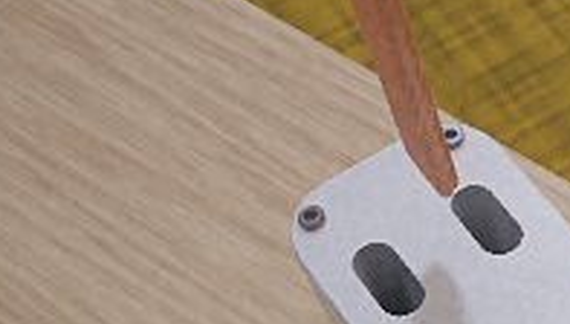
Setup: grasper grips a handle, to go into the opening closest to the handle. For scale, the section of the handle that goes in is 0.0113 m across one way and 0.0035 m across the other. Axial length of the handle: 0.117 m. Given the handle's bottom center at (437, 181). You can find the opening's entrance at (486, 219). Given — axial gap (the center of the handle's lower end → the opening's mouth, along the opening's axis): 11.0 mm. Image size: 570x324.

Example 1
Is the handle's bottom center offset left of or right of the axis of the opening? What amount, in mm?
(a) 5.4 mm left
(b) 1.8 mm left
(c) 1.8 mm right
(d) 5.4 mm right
a

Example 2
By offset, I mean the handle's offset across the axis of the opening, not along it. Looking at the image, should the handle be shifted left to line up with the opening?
No
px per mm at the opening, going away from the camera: 5.3
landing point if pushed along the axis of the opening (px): (451, 225)
